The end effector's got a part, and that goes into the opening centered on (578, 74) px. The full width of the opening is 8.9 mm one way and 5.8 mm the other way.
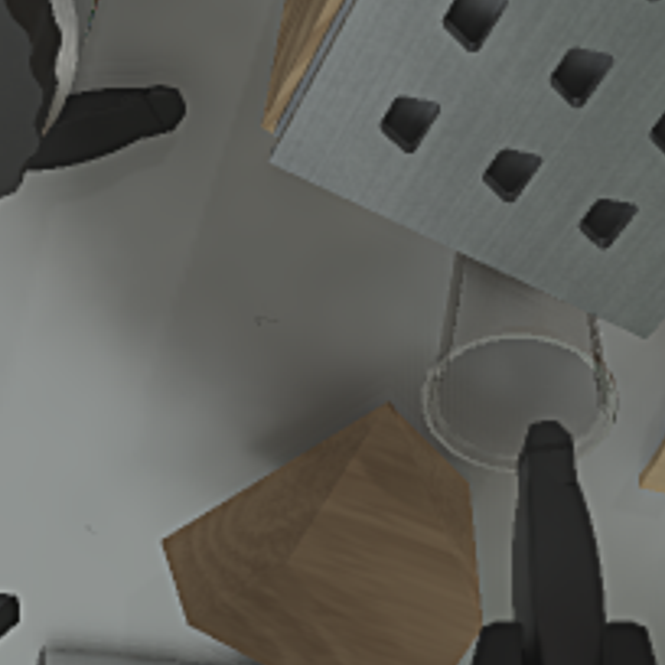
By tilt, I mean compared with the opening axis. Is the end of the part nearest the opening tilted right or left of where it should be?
left
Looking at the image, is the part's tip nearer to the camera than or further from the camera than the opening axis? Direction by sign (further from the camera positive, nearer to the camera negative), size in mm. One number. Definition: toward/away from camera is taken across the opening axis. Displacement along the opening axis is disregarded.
+6.2
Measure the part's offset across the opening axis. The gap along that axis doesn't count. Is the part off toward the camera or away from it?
away
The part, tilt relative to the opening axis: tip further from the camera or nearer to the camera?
Nearer
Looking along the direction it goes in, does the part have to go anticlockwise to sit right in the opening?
No
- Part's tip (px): (540, 430)
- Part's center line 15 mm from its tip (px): (552, 552)
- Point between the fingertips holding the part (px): (563, 645)
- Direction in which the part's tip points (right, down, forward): [-0.09, -0.90, 0.43]
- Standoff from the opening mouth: 55.1 mm
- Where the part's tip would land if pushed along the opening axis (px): (544, 117)
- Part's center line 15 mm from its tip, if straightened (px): (539, 538)
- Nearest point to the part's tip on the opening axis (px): (581, 389)
